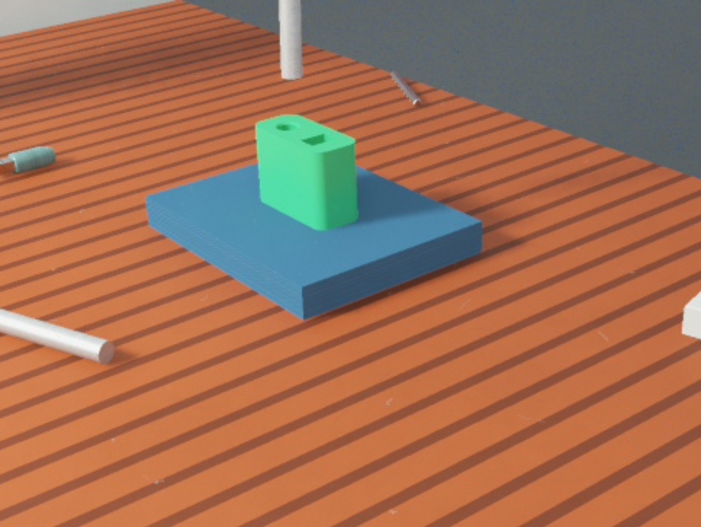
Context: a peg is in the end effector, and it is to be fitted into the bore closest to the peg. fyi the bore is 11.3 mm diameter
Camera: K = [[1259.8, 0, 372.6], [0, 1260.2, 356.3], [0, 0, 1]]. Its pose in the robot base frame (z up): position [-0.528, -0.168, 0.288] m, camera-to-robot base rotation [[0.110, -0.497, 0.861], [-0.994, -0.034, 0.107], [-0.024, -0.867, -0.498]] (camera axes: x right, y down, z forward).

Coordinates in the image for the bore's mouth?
(287, 126)
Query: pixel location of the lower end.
(291, 76)
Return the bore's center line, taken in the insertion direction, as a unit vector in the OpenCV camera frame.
[0.02, 0.87, 0.50]
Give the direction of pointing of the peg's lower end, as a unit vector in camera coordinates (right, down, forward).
[0.00, 0.91, 0.41]
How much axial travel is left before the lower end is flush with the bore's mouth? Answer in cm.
2.91 cm
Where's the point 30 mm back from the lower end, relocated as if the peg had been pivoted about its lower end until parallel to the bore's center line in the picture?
(288, 18)
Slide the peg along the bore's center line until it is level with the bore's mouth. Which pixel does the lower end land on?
(295, 130)
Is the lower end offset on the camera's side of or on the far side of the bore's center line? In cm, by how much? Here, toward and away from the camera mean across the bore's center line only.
Unclear from this view: probably between 0.90 cm to the camera's side and 0.10 cm to the far side. A closer look or another angle would help.
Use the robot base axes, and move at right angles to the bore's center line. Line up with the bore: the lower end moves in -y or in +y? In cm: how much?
+y, 0.51 cm
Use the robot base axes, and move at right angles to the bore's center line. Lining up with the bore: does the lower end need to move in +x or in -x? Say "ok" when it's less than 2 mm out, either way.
+x
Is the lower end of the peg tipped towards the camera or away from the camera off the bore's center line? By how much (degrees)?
towards, 5°
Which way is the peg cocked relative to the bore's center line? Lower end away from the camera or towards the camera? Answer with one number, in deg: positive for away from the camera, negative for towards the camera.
-5
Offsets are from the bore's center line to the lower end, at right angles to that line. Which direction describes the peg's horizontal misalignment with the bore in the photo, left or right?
Right
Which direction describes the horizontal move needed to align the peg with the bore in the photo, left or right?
Left
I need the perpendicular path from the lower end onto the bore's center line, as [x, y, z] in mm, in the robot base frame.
[6.2, 5.1, 0.0]
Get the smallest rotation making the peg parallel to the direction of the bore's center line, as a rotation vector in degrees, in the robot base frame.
[-1, -6, 0]
